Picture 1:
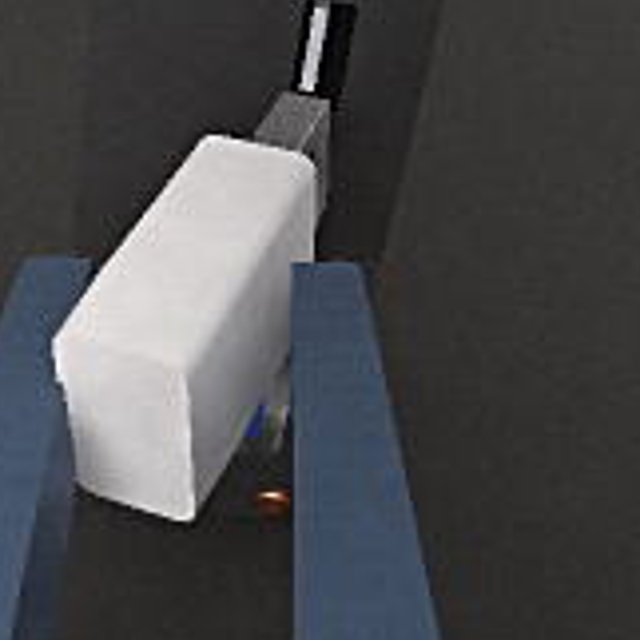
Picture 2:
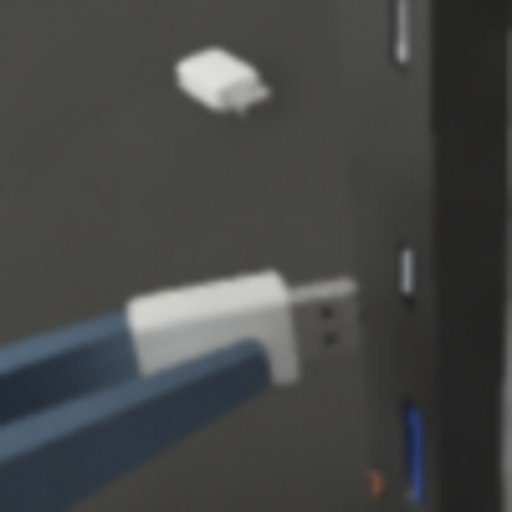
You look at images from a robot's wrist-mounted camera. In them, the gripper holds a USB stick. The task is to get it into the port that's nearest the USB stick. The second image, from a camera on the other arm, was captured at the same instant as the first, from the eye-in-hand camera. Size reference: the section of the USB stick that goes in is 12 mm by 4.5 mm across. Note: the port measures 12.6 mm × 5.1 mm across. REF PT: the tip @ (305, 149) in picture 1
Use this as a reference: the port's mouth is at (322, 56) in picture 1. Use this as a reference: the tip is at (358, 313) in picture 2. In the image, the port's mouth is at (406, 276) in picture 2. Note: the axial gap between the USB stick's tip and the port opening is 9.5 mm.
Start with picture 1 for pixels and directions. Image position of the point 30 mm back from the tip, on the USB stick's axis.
(172, 361)
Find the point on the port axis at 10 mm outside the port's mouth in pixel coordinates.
(310, 113)
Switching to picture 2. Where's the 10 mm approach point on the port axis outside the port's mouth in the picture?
(353, 293)
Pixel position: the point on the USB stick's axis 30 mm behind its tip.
(185, 346)
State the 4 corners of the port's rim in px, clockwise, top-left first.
(398, 239), (412, 254), (414, 312), (401, 296)
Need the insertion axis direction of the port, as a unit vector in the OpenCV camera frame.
[0.88, -0.30, 0.37]
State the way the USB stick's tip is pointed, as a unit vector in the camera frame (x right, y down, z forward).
[0.96, -0.19, 0.22]
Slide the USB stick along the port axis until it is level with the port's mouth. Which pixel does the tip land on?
(407, 297)
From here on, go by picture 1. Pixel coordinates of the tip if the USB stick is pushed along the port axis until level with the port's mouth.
(317, 93)
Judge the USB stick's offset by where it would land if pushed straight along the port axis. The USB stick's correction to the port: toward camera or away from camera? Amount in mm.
Toward camera, 4 mm.
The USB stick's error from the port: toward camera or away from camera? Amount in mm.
Away from camera, 4 mm.
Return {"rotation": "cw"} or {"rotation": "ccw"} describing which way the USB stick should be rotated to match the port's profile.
{"rotation": "cw"}
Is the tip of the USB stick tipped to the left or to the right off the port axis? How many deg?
Right, 12 degrees
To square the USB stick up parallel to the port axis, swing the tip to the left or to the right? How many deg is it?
Left, 12 degrees
